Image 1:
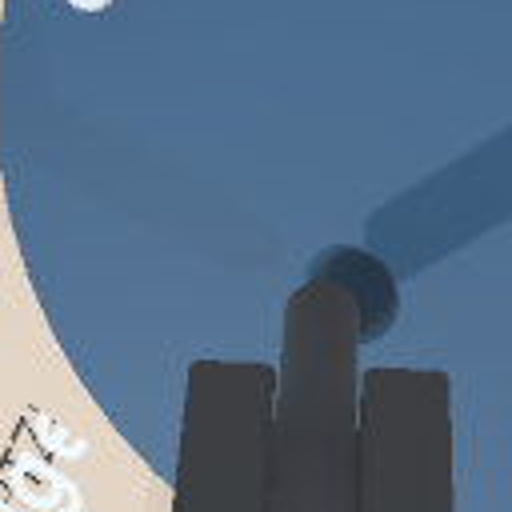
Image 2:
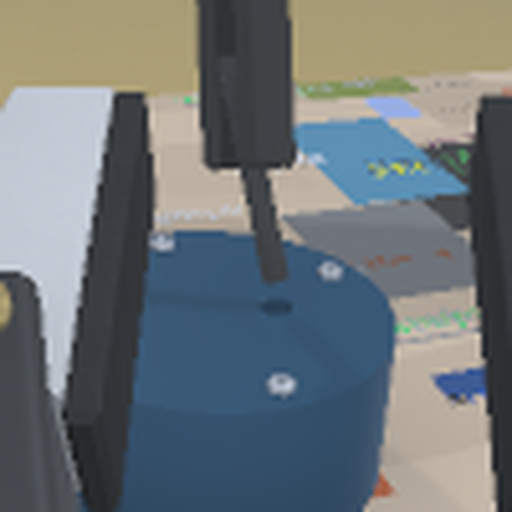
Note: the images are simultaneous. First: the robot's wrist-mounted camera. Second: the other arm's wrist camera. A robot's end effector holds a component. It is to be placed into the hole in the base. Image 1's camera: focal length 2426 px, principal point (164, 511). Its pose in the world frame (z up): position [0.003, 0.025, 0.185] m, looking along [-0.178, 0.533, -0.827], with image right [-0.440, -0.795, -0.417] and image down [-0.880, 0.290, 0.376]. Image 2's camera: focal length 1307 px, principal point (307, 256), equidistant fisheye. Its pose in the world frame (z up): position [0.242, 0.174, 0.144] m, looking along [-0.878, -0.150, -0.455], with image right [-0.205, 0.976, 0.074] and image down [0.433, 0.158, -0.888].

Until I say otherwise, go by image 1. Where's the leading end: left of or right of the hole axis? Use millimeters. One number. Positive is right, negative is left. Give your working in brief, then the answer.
Leading end at (321, 315), hole at (349, 294)
Gap along the axis ≈ 7.2 mm
Pushed straight in, it lands at (350, 290)
Its miss has a component of 1.0 px right
Scale that way ≈ 10.61 px/mm
Offset = 1.0 / 10.61 = 0.1 mm
So: +0.1

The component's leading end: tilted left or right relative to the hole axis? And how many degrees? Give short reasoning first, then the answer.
Leading end at (321, 315)
30 mm back along its center line: (315, 452)
If it were straight, that would be at (179, 436)
The difference has a component of 128.3 px right
At about 12.29 px/mm, that's 128.3 / 12.29 = 10.4 mm
Its back end leans asin(10.4 / 30) = 20° that way, so its leading end points left
So: 20° left

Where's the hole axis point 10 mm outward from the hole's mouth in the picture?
(308, 330)

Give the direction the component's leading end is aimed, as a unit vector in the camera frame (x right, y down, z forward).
[0.07, -0.42, 0.91]

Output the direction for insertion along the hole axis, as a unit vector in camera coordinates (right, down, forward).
[0.42, -0.38, 0.83]

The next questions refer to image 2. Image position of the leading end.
(276, 279)

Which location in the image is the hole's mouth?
(275, 305)

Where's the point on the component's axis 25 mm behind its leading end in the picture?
(255, 177)

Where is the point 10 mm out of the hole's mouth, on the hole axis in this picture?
(278, 268)

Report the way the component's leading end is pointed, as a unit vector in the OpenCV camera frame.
[0.19, 0.95, 0.23]

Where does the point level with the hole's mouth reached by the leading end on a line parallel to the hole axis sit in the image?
(274, 305)
